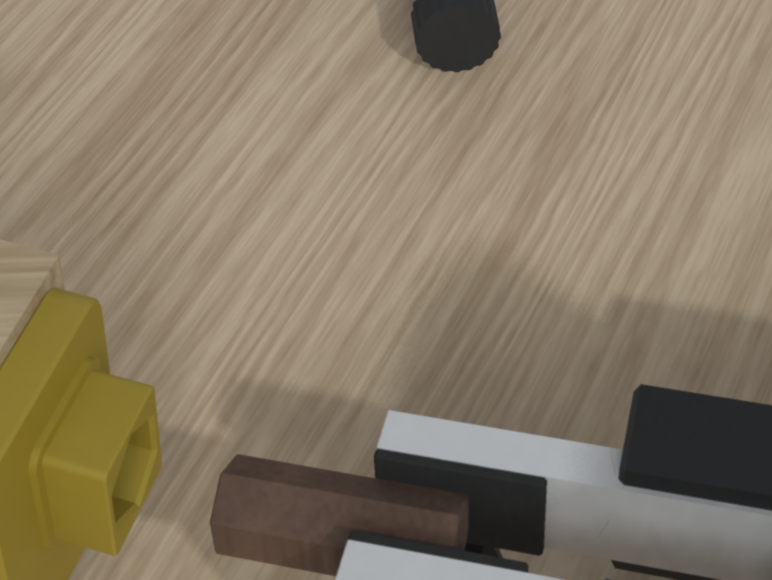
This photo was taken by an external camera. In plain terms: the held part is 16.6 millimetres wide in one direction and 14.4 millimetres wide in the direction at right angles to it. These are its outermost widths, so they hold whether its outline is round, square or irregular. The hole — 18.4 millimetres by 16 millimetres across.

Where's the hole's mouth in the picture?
(135, 471)
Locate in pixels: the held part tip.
(225, 503)
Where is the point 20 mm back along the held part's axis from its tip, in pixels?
(342, 524)
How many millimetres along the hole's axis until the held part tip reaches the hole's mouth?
16 mm
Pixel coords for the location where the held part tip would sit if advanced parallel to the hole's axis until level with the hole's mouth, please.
(136, 477)
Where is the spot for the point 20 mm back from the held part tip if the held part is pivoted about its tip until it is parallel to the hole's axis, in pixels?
(340, 535)
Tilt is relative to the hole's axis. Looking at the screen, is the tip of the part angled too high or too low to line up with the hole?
Too low
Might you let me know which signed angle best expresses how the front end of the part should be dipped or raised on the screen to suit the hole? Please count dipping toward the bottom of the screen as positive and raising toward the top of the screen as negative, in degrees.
-5.3°
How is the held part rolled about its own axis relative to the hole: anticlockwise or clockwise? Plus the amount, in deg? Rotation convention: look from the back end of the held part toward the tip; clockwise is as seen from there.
0.0°
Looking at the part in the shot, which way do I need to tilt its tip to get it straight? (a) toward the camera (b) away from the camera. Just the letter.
a
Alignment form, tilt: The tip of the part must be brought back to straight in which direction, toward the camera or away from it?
The tip must be brought back 1.6° toward the camera.
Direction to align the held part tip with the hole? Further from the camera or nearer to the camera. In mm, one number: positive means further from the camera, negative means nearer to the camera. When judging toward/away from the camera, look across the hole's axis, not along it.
-1
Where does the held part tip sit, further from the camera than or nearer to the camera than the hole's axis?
Further
